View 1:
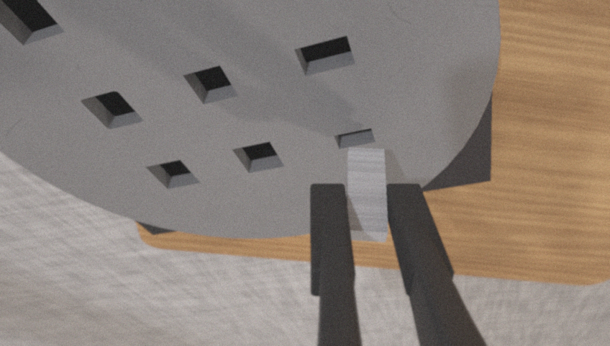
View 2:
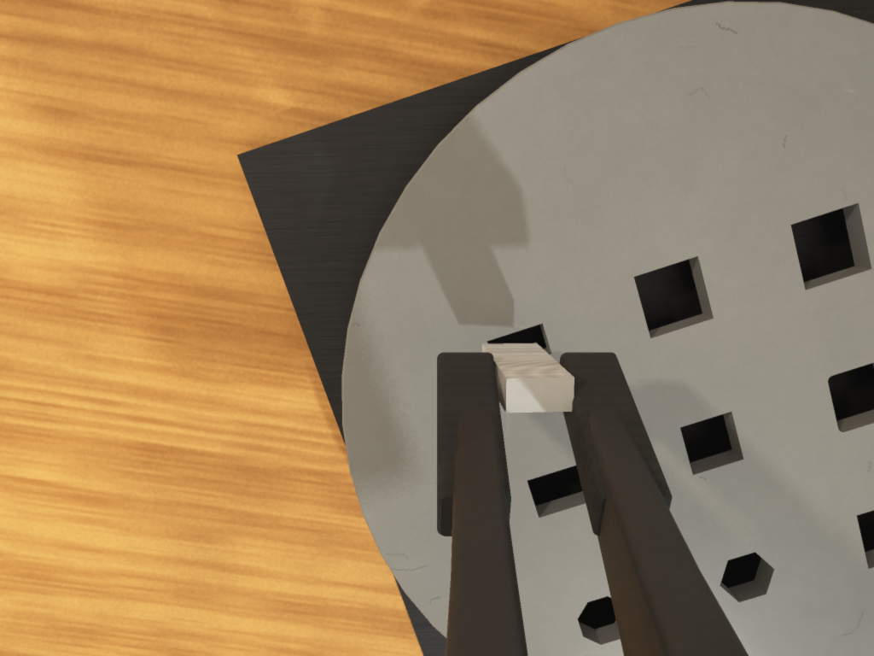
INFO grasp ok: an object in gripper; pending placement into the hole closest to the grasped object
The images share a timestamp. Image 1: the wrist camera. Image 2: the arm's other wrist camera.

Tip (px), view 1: (365, 154)
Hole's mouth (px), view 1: (354, 138)
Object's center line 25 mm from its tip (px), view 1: (366, 228)
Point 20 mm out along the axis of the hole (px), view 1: (358, 192)
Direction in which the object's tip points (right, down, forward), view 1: [0.07, -0.80, 0.60]
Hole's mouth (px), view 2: (519, 347)
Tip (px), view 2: (509, 357)
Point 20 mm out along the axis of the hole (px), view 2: (535, 373)
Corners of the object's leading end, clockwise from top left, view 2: (482, 343), (536, 343), (536, 370), (482, 371)
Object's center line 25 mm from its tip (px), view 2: (537, 391)
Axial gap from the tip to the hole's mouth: 6.4 mm
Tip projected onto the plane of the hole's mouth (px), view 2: (505, 349)
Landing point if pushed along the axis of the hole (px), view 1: (364, 138)
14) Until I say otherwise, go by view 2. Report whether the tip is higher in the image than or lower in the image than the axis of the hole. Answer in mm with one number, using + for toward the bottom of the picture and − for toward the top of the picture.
0.5
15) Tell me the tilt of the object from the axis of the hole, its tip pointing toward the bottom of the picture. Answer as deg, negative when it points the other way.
1
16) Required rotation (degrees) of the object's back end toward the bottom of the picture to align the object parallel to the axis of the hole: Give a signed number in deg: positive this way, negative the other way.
1
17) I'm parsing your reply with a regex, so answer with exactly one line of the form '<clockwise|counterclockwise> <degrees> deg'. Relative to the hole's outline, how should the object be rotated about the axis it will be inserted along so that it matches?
counterclockwise 18 deg
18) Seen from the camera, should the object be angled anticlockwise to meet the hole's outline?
Yes
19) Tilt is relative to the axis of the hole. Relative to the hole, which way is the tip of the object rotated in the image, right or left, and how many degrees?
Left, 3 degrees
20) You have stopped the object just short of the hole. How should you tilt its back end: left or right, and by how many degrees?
Left, 3°
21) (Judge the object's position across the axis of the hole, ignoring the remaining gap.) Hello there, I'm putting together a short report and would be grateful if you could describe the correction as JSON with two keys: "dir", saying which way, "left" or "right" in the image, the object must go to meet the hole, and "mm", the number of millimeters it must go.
{"dir": "right", "mm": 2.8}
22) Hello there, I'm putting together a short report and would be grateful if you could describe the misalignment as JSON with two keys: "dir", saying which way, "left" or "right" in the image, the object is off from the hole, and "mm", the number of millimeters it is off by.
{"dir": "left", "mm": 2.8}
